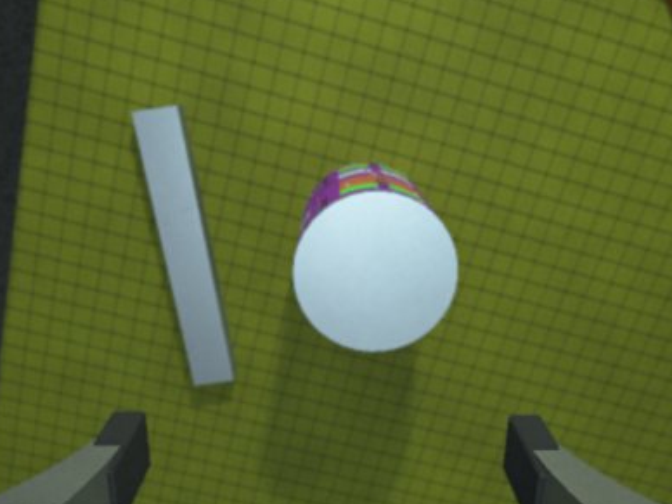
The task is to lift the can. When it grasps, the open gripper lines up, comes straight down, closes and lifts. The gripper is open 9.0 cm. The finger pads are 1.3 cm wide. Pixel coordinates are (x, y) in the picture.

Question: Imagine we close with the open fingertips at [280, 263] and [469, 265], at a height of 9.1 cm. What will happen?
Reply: It's held firmly, and lifts cleanly.
